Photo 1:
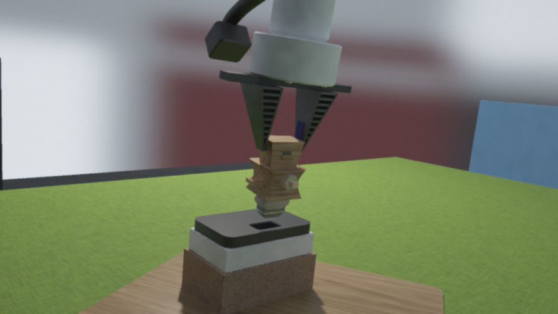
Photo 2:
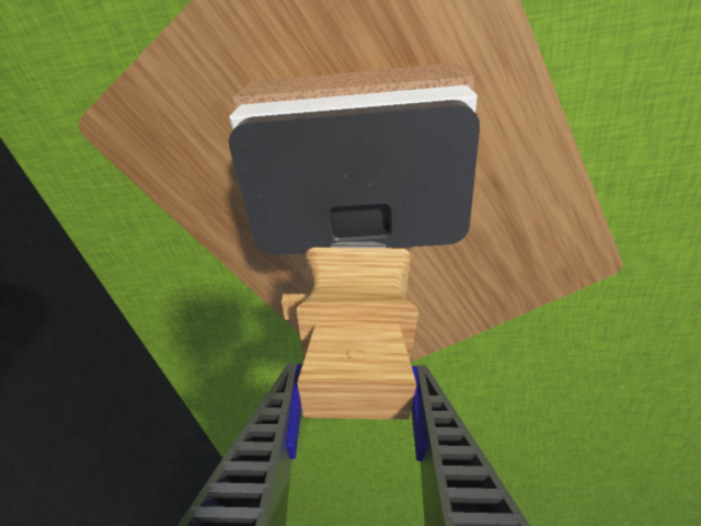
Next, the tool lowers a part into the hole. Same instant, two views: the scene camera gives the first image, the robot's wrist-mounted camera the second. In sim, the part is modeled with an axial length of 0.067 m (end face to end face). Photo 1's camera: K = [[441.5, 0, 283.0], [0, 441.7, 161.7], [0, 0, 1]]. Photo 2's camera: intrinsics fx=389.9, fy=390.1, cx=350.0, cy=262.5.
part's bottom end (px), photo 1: (269, 215)
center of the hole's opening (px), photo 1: (265, 225)
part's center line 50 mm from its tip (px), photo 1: (278, 159)
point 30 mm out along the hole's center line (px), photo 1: (268, 191)
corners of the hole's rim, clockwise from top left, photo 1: (248, 224), (271, 221), (281, 225), (259, 229)
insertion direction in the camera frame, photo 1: [-0.09, 0.98, 0.16]
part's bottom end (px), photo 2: (358, 248)
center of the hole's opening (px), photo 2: (360, 222)
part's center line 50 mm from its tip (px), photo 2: (357, 350)
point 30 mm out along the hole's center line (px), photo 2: (360, 264)
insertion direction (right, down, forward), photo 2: [0.02, -0.58, 0.81]
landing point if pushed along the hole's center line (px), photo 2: (358, 235)
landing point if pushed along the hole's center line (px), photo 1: (268, 227)

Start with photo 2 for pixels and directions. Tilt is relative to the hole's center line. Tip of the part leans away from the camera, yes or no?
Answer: No

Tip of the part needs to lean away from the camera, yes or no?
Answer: Yes

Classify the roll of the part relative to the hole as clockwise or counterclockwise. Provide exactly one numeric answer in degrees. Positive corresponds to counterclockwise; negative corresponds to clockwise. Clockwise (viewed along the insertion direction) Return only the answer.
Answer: -4.9

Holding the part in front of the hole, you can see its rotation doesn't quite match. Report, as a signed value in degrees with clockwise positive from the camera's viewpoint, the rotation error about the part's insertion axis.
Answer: +4.9 degrees

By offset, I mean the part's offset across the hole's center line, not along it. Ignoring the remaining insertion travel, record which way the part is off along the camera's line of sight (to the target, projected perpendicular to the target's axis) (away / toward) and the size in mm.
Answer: Away, 6.2 mm

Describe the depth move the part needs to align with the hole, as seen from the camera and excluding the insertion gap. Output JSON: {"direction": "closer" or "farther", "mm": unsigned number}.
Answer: {"direction": "closer", "mm": 6.2}
